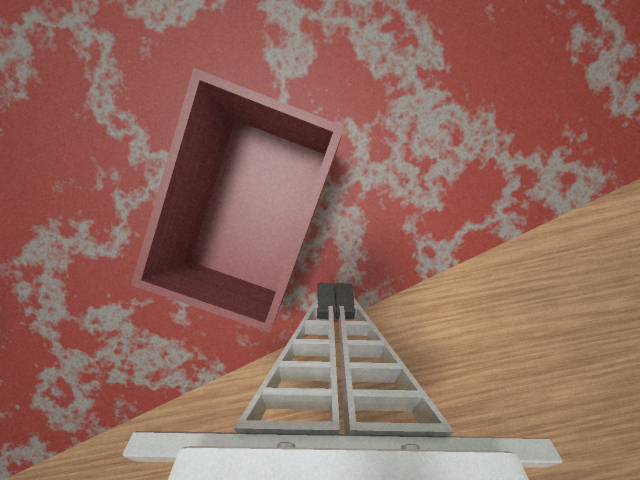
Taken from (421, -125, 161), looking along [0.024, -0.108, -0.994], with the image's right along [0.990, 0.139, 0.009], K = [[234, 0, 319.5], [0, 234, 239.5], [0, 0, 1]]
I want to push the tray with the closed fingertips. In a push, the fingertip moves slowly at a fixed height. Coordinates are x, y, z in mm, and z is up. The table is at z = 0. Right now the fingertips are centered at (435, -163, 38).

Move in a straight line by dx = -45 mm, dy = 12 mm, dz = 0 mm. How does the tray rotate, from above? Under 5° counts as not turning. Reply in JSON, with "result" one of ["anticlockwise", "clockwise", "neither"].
{"result": "clockwise"}

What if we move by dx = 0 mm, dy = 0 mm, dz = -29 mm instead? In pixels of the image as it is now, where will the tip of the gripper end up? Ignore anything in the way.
(331, 273)

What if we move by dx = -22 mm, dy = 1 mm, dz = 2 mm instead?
(294, 279)
